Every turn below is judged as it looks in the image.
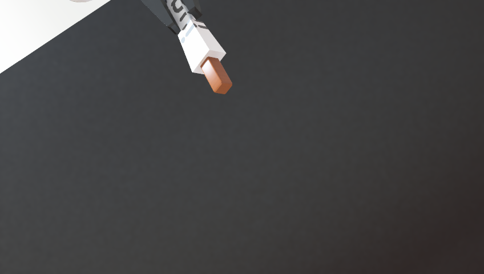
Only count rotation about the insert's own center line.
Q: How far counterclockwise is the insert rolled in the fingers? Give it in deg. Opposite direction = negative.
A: 27
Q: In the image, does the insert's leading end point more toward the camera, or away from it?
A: Toward
